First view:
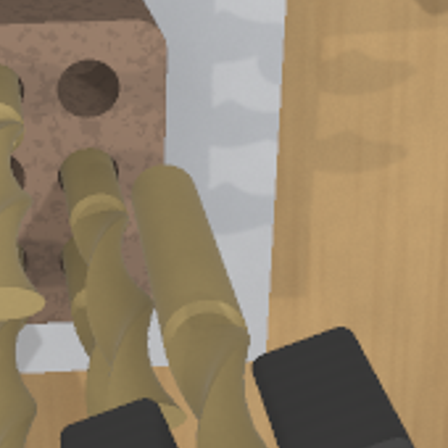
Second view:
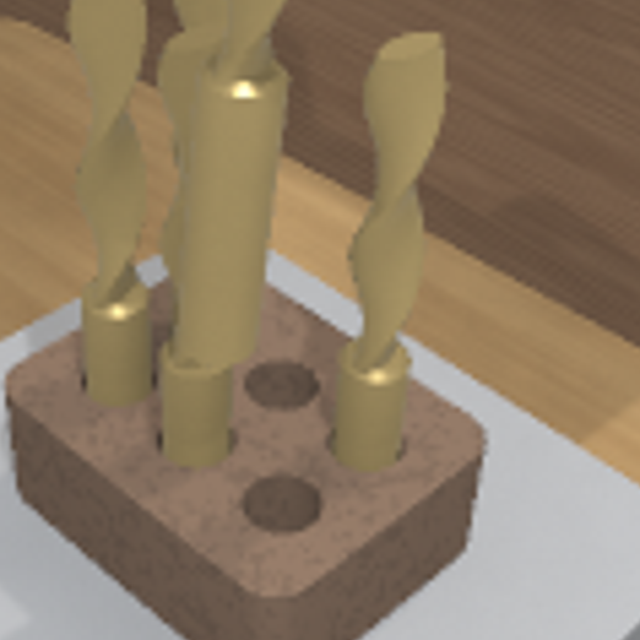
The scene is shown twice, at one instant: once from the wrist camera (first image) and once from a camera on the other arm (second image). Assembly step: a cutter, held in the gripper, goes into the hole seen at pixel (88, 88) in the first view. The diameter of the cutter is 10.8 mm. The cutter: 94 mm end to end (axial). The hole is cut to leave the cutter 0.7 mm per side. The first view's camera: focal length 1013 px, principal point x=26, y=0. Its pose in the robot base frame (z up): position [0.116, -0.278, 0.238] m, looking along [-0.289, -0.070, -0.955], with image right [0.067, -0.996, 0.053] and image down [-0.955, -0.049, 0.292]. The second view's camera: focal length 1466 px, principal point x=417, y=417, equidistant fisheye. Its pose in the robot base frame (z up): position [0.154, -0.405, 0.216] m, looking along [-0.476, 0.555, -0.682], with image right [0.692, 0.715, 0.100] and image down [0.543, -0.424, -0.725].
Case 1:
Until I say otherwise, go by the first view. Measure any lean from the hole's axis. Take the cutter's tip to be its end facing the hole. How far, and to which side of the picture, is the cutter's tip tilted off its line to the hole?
2° to the right

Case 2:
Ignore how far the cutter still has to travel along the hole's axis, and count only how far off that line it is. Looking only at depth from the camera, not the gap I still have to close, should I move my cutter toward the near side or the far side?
Toward the near side.

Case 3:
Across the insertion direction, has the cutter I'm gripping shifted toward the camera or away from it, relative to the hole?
It has shifted away from the camera.

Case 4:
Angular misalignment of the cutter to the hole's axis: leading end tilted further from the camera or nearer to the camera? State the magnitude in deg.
Further, 3°

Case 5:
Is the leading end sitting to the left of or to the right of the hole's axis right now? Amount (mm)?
Right, 6.7 mm
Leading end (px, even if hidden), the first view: x=162, y=191
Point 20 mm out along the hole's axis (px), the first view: x=100, y=131
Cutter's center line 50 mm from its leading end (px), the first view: x=218, y=381
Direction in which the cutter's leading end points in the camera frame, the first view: [0.00, -0.26, 0.96]
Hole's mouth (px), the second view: x=282, y=503
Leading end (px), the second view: x=216, y=345
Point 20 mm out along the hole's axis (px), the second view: x=287, y=406
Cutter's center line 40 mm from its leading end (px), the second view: x=242, y=83
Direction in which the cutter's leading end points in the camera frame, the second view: [-0.16, 0.73, 0.66]
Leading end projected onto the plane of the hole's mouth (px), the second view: x=215, y=514
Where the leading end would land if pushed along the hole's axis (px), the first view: x=132, y=112
